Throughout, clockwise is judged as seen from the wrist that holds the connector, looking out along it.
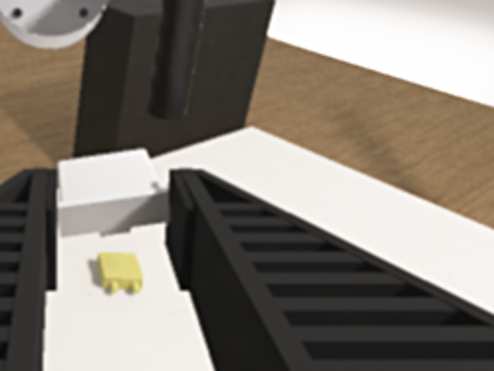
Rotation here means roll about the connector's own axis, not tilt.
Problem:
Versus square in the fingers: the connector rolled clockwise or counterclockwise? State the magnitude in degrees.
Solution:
8 degrees counterclockwise

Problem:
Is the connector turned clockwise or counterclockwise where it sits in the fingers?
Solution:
Counterclockwise
